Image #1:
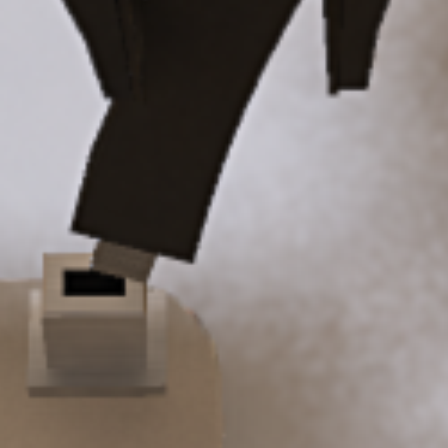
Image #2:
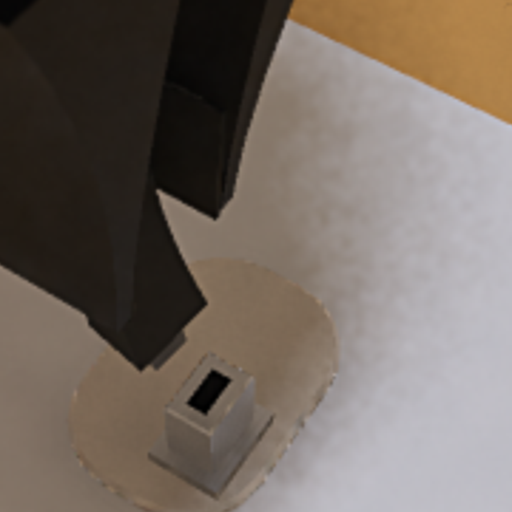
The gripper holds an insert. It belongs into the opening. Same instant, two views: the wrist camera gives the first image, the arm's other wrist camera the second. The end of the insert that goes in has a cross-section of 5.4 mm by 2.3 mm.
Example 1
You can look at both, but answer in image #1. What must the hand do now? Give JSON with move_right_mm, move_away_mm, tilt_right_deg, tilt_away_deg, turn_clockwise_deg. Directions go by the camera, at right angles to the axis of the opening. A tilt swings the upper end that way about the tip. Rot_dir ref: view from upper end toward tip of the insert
{"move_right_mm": -2.5, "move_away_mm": 4.4, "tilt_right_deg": -10, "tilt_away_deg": 2, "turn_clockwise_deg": -11}

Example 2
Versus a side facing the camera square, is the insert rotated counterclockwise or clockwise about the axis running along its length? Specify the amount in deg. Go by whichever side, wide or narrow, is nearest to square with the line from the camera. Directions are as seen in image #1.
Counterclockwise, 5.6 degrees

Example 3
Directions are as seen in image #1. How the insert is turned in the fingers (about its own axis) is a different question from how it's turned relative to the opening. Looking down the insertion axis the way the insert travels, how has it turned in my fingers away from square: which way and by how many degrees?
Clockwise, 11.3 degrees

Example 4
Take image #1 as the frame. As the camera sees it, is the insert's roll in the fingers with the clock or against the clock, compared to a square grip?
with the clock
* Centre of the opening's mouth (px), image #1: (94, 282)
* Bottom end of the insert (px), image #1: (120, 266)
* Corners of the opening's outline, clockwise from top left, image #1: (63, 268), (126, 268), (125, 296), (62, 296)
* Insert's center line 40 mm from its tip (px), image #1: (210, 12)
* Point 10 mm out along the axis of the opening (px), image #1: (91, 231)
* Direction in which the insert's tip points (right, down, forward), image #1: [-0.28, 0.48, 0.83]
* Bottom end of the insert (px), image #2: (165, 350)
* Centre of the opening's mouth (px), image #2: (209, 391)
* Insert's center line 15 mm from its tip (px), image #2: (142, 302)
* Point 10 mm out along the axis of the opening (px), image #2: (207, 354)
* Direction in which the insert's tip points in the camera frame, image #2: [0.14, 0.32, 0.94]
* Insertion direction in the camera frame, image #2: [0.03, 0.45, 0.89]
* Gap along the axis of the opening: 11.0 mm
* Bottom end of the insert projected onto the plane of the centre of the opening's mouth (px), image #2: (169, 391)
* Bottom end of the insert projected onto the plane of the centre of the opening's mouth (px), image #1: (122, 320)
